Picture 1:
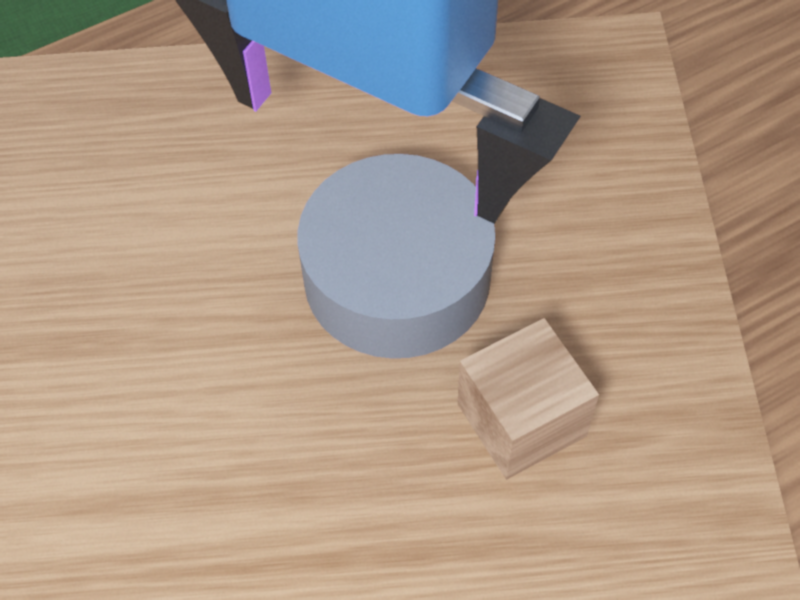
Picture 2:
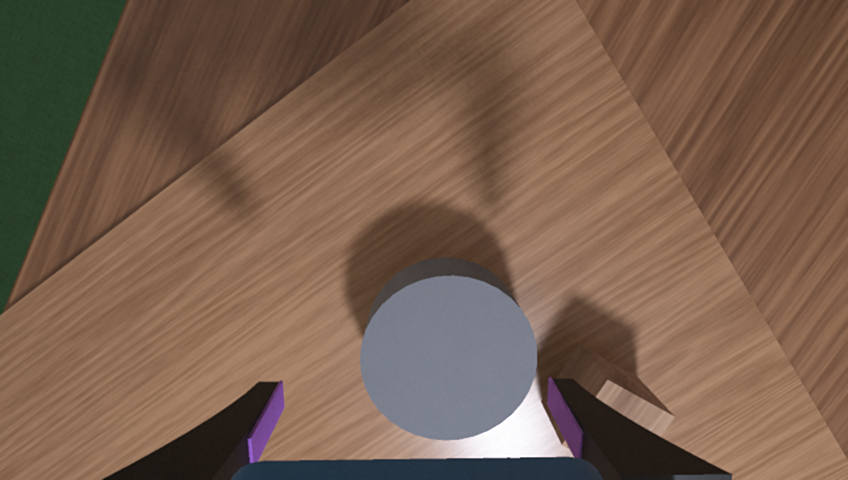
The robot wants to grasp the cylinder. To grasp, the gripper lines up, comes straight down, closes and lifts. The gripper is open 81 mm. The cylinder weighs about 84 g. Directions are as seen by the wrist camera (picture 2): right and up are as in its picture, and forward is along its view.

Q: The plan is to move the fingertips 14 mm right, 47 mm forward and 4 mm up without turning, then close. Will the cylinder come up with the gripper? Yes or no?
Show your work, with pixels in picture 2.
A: Open fingertips: (352, 345) and (551, 343)
Their height above the table: 12 mm
Way in: clear.
The fingers overlap it by 16 mm from their tips.
Width at the pads: 65 mm
Once gripped, the pads press on it head-on.
Weight: about 84 g
Center of mass: (446, 345), 0 mm horizontally from the middle of where it's gripped
The pads can hold that.
Answer: Yes

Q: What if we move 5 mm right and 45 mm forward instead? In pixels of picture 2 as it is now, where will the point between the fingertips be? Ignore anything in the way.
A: (430, 356)

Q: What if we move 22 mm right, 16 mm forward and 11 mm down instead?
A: (481, 408)

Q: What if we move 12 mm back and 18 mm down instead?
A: (415, 468)

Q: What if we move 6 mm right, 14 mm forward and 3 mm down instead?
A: (433, 386)

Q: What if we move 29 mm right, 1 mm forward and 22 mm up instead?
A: (509, 321)
